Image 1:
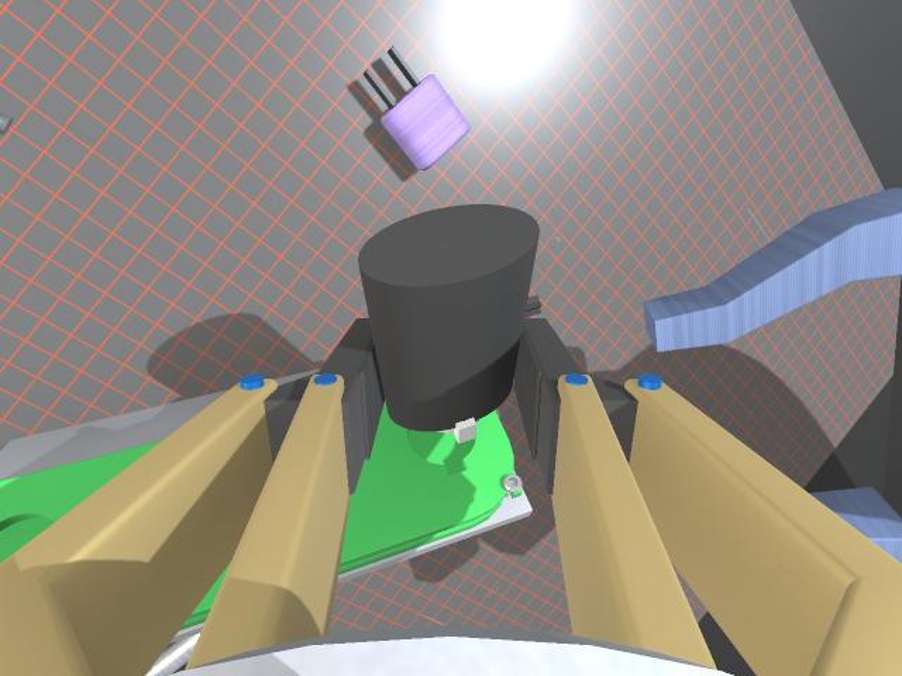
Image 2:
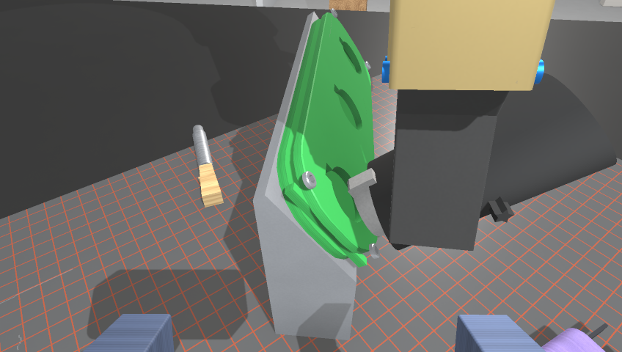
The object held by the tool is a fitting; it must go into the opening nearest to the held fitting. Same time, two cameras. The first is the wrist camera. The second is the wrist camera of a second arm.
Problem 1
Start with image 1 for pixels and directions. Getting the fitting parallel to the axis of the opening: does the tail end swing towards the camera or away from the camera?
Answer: Away
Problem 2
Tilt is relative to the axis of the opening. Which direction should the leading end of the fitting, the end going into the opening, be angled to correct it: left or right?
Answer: left
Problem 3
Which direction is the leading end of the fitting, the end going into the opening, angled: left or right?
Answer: right
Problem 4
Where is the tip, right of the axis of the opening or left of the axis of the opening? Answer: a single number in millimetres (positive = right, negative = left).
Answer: 1.5
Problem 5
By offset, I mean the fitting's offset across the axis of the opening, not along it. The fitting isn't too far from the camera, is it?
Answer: Yes, it is.
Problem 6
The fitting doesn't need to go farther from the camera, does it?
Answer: No, it doesn't.
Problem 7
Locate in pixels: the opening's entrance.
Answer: [442, 432]
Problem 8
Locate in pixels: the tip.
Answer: [451, 405]
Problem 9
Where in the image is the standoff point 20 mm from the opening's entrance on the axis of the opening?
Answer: [447, 399]
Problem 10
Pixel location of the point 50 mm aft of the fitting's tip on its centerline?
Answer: [451, 302]
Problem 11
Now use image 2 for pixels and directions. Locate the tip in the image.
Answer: [366, 210]
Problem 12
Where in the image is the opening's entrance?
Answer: [347, 194]
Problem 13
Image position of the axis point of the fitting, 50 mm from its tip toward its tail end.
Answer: [505, 146]
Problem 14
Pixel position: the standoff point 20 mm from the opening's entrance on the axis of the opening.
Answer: [396, 173]
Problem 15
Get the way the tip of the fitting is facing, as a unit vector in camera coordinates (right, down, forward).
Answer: [-0.82, 0.43, 0.37]
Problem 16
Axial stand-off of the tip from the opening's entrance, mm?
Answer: 4.4 mm
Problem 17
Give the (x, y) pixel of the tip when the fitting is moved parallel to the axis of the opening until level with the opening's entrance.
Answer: [356, 214]
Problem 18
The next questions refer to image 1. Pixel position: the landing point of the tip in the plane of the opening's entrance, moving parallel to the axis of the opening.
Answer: [449, 412]
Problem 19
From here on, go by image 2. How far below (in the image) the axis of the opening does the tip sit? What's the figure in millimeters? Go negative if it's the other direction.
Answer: 8.1
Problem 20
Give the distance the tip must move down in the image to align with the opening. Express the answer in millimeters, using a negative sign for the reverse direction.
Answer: -8.1
